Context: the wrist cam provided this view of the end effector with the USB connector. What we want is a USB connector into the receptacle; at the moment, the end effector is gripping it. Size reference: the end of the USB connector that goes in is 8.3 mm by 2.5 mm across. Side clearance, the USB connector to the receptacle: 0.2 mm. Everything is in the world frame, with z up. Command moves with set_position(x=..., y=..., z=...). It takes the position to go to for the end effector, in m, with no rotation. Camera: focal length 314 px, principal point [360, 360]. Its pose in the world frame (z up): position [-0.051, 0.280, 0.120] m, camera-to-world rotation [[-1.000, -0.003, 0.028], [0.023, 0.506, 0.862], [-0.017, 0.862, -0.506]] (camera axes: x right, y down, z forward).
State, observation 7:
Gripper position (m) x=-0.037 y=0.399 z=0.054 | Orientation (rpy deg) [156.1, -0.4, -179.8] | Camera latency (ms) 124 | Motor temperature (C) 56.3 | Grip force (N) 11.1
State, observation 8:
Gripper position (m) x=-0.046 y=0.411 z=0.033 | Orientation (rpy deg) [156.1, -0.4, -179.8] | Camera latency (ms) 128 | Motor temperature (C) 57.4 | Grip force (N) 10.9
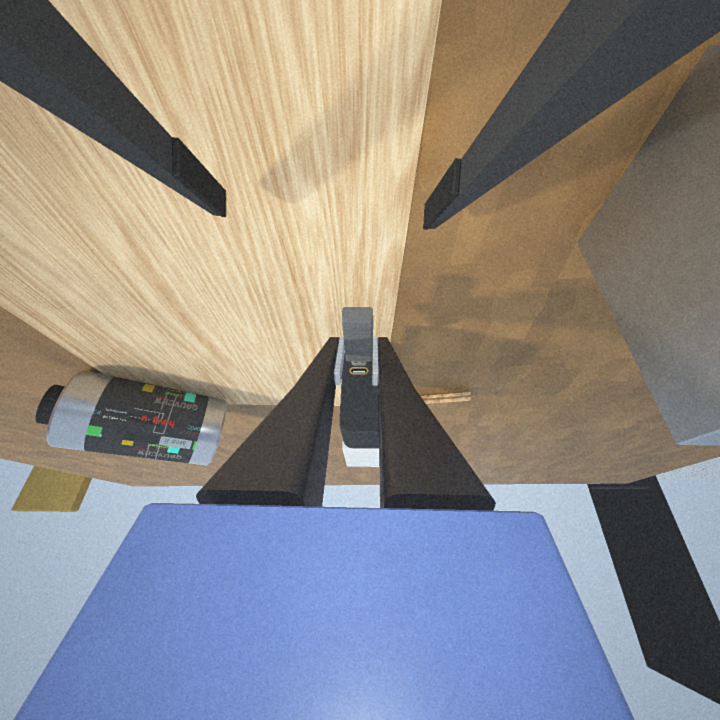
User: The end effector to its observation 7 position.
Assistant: set_position(x=-0.037, y=0.399, z=0.054)
